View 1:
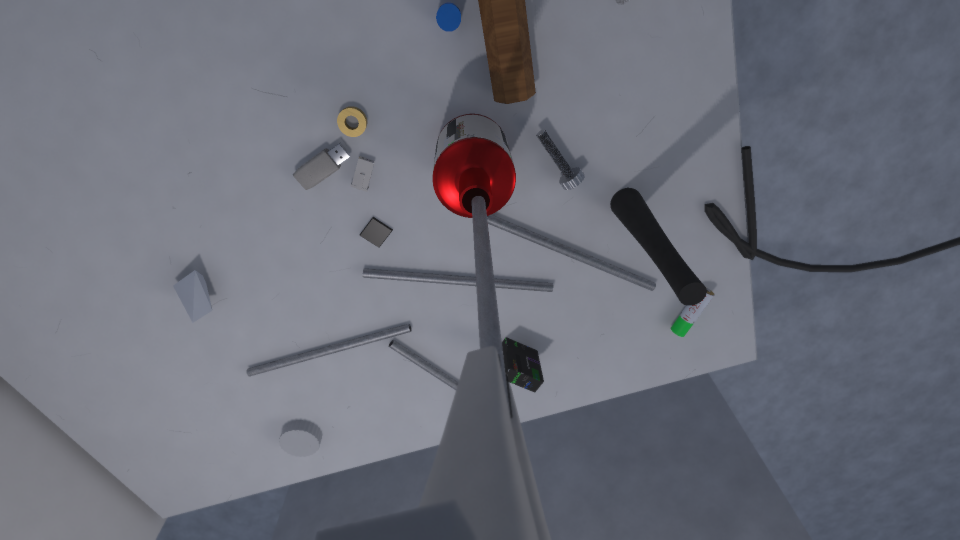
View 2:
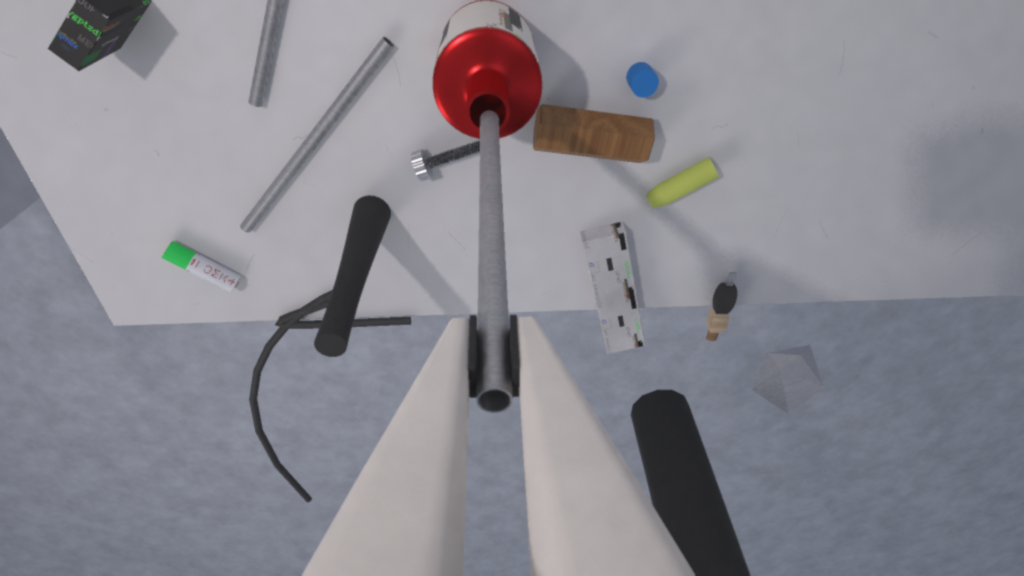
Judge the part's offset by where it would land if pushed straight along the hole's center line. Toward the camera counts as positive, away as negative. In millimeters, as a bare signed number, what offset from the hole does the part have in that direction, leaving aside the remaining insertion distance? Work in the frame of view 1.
1.0

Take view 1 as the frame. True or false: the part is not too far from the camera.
True

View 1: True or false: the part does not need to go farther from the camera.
False

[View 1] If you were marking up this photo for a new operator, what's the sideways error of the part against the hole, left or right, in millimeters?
Right, 1.4 mm

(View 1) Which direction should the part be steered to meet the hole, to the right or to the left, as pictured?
It should be steered to the left.

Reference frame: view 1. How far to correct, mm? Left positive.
1.4 mm
